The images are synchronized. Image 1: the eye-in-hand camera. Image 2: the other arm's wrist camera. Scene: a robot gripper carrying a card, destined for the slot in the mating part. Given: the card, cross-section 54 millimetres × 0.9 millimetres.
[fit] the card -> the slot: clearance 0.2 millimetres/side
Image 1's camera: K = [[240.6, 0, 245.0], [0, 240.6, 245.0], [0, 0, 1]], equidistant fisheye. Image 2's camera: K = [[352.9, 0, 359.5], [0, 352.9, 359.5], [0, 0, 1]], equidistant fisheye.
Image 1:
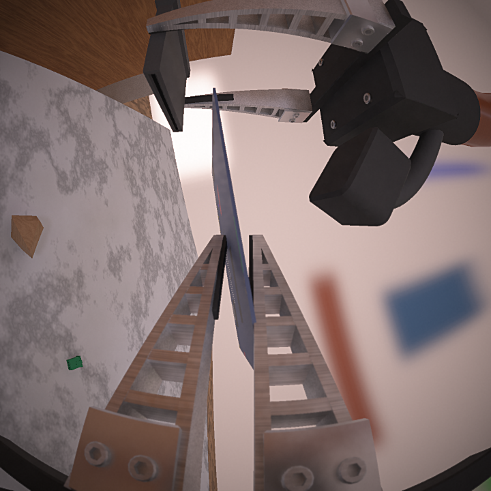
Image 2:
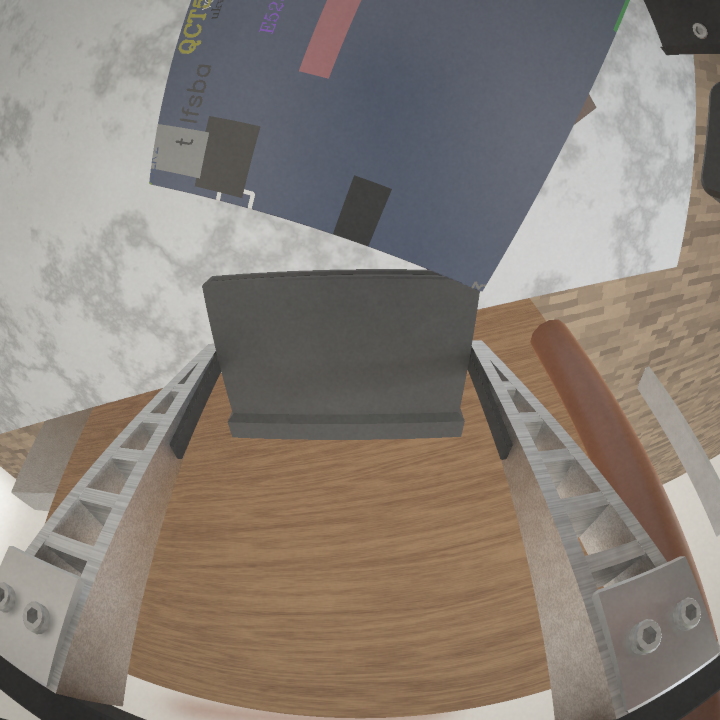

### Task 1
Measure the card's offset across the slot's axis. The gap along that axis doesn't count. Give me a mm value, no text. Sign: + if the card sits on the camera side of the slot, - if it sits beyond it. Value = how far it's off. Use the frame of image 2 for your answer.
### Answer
19.4
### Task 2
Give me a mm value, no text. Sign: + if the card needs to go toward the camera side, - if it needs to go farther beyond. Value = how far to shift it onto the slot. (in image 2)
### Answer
-19.4
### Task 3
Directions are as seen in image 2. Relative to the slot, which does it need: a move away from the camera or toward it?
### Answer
away
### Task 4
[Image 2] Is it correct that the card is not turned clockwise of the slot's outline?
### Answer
No
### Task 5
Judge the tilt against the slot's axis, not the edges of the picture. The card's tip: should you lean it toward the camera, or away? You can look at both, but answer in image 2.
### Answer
toward
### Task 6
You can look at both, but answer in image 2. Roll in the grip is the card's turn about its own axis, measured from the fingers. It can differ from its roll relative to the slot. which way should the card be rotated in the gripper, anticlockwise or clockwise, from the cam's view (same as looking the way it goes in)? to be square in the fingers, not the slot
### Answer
anticlockwise
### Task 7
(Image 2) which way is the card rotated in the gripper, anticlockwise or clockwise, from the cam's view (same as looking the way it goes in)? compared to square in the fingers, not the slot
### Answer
clockwise
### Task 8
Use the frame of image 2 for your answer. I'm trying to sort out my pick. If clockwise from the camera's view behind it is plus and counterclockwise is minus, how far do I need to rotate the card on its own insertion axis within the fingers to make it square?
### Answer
-8°
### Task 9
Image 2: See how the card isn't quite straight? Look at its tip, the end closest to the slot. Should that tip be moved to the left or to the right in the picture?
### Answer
Right
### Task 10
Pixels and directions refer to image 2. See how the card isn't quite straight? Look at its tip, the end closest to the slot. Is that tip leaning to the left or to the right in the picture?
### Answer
Left
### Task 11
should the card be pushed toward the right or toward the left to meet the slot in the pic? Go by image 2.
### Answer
toward the right
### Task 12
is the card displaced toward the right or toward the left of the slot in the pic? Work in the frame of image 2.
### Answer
toward the left
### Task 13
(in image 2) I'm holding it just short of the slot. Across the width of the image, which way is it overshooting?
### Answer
To the left.
